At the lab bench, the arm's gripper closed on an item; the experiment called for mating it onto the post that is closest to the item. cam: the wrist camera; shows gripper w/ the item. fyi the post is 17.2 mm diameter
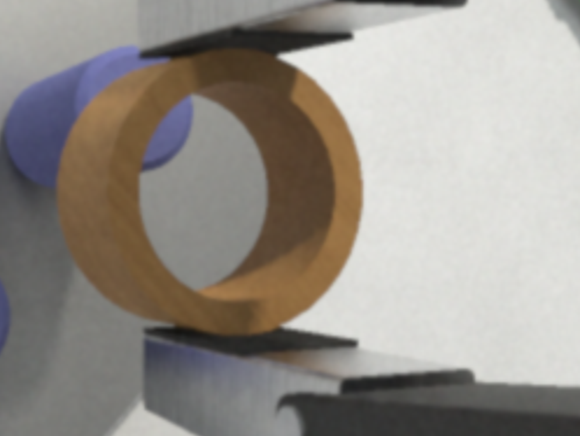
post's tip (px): (138, 107)
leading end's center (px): (178, 192)
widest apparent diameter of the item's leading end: 260 px
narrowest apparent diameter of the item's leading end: 235 px
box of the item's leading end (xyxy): [56, 62, 292, 321]
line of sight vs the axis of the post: 24 deg
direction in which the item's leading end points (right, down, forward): [-0.36, 0.01, 0.93]
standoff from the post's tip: 15.8 mm
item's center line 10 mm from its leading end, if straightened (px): (214, 187)
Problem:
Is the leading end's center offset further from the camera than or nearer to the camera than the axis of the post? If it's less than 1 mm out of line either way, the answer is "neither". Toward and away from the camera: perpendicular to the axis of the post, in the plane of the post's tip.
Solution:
nearer
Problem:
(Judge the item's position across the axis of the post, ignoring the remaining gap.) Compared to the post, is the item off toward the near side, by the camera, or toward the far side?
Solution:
Toward the near side, 4.3 mm.
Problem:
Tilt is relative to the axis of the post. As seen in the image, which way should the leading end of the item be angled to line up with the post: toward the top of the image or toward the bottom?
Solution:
bottom
